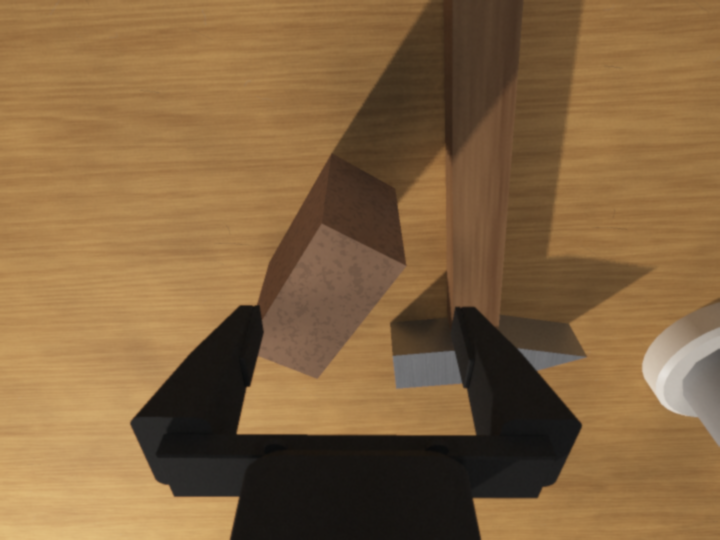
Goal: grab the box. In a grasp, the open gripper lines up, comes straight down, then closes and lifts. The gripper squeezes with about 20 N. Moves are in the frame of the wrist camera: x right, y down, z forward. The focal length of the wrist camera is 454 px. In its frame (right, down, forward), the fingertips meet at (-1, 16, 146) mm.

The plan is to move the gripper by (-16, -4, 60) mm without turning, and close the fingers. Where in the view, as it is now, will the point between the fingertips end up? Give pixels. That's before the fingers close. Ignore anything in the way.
(322, 296)

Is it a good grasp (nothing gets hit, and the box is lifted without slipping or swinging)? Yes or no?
Yes
